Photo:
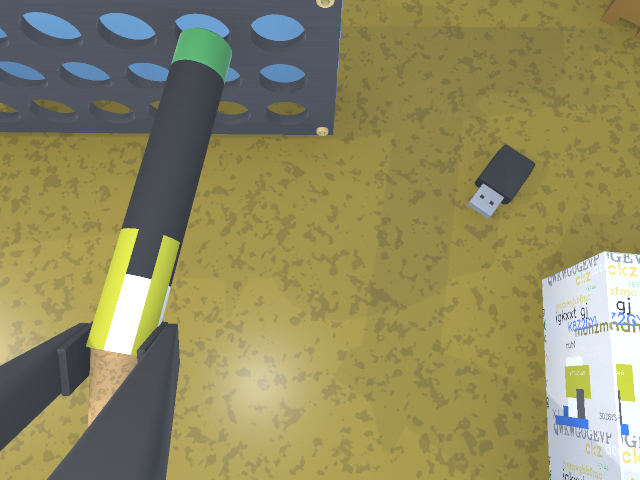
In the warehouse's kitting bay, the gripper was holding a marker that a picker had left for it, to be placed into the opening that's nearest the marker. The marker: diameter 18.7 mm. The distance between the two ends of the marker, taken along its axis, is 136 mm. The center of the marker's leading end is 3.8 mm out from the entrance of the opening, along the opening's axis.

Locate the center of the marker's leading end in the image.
(206, 44)
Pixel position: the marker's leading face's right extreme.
(229, 51)
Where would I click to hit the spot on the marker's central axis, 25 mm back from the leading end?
(189, 105)
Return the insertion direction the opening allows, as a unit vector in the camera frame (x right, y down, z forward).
[0.01, -0.96, 0.28]
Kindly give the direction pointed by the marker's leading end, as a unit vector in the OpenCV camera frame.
[0.17, -0.95, 0.28]
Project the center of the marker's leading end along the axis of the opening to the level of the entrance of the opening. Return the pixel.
(207, 35)
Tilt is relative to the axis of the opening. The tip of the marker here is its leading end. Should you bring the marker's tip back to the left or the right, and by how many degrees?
The left, 9°
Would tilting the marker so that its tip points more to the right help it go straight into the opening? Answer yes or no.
no
